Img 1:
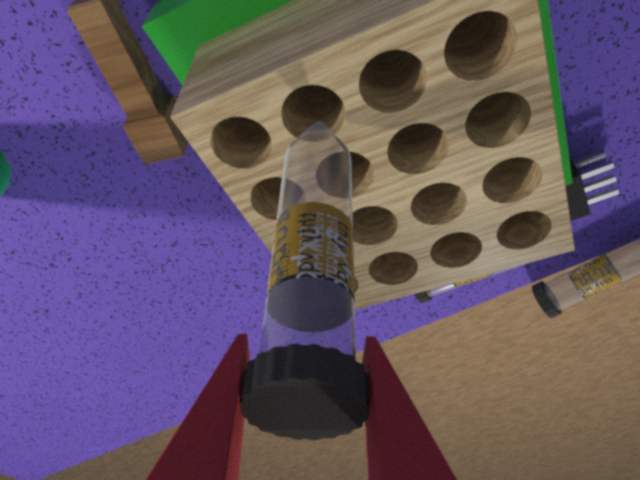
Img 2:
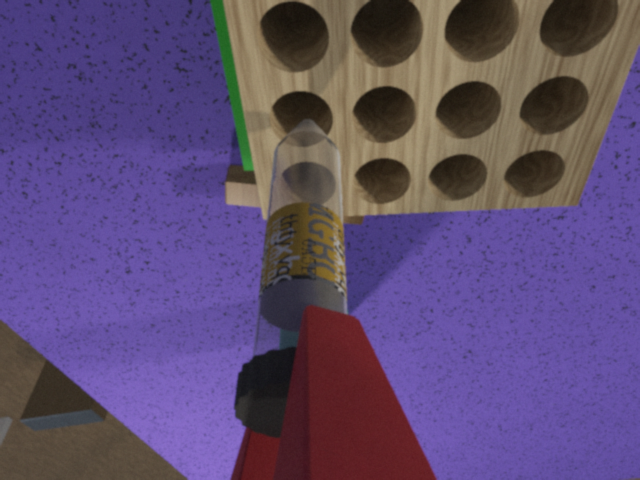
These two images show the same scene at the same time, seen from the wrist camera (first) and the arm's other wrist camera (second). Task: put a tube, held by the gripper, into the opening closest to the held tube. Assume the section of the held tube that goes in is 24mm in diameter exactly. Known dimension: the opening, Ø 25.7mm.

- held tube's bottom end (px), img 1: (319, 128)
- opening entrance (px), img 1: (313, 114)
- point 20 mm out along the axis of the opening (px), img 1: (312, 142)
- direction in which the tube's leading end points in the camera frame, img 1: [0.03, -0.70, 0.71]
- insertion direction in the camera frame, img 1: [0.00, -0.70, 0.72]
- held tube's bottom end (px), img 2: (307, 125)
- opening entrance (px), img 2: (301, 120)
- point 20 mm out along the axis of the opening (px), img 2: (299, 148)
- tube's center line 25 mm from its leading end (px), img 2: (306, 165)
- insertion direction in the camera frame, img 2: [0.00, -0.70, 0.72]
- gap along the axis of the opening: 0.0068 m
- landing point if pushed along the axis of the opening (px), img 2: (307, 116)
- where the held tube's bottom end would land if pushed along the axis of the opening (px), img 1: (319, 119)

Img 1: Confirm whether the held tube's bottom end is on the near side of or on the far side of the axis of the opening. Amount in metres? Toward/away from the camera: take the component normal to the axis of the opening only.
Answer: 0.0019 m to the far side

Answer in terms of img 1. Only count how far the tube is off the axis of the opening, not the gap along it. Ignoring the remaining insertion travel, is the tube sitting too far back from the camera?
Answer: Yes.

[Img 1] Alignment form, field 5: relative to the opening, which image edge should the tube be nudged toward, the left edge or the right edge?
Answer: Left edge

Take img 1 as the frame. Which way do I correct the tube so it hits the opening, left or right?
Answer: left

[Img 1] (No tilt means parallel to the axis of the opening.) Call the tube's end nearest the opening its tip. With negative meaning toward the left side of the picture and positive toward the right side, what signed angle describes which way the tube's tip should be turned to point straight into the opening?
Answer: -2°

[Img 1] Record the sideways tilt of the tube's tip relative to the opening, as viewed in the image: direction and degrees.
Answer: Right, 2°

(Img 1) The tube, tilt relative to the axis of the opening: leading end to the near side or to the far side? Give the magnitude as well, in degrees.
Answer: 1° to the near side
